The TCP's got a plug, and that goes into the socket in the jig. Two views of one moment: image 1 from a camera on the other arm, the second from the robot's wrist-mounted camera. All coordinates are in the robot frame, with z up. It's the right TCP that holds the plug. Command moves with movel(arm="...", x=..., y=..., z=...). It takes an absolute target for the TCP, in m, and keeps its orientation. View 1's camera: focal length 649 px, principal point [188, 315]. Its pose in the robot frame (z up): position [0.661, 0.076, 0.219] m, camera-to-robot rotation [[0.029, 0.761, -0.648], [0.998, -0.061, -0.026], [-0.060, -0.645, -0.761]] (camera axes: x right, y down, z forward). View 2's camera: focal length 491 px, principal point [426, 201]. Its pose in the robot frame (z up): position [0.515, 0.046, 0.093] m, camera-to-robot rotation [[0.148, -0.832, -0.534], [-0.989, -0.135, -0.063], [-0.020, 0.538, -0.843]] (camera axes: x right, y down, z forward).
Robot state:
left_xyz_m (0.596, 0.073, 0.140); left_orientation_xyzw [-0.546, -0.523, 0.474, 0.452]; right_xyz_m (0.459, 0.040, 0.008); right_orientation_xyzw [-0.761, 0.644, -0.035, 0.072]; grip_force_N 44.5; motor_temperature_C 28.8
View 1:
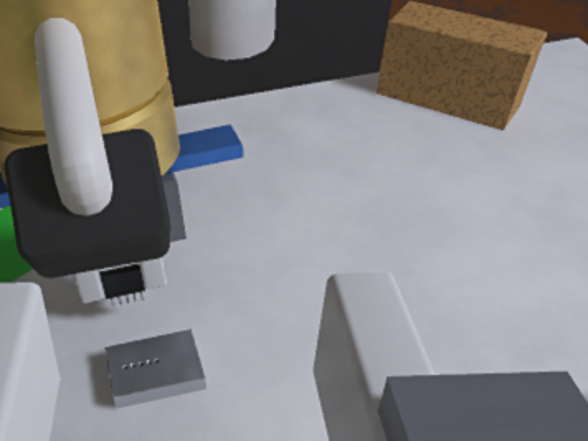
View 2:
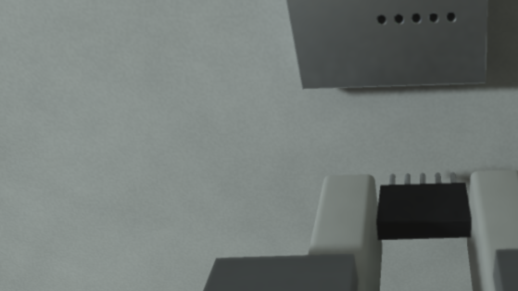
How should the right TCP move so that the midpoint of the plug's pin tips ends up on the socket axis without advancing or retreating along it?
movel(arm="right", x=0.493, y=0.046, z=0.008)
